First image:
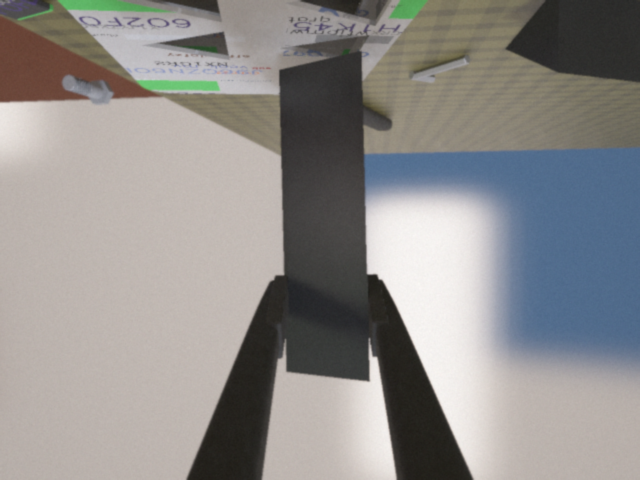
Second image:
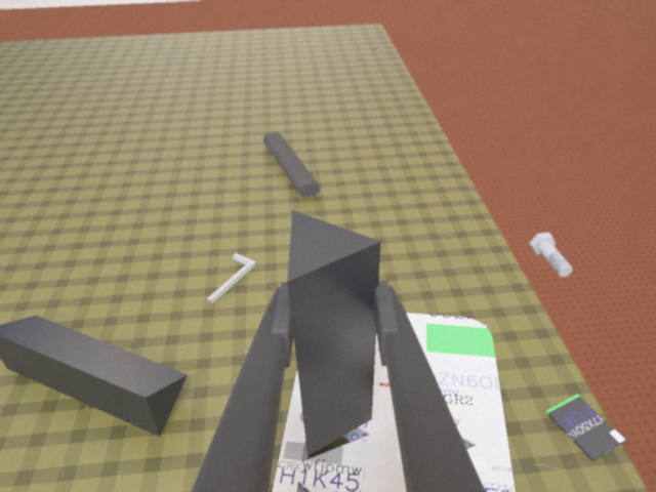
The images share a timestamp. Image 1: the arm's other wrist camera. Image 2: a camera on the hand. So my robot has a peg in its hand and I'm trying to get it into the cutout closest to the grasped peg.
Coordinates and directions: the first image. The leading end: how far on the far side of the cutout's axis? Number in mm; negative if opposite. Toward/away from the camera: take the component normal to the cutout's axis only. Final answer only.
+1.0
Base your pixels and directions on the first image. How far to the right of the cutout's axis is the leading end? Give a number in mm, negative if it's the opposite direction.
-0.7
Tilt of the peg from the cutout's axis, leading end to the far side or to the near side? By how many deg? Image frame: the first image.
Far side, 4 deg
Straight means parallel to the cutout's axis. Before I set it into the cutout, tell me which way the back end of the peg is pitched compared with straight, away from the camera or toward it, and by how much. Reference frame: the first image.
Toward the camera by 4°
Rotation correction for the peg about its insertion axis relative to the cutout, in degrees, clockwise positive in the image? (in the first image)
+7
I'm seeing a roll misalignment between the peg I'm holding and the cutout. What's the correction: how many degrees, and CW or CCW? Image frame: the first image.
7° CW
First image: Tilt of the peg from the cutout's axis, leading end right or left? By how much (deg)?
Left, 1 deg
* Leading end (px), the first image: (332,68)
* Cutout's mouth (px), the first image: (333,49)
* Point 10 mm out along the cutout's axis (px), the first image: (333,75)
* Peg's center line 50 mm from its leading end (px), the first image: (335,196)
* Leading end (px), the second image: (329,420)
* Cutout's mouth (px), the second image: (328,430)
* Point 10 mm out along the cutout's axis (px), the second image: (327,418)
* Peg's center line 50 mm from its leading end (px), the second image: (326,359)
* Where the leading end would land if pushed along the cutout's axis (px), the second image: (329,428)
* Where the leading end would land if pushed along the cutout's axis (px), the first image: (331,50)
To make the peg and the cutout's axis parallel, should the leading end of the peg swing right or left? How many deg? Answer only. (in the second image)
Left, 1 deg
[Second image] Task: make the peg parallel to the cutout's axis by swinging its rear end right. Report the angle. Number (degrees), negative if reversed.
+1
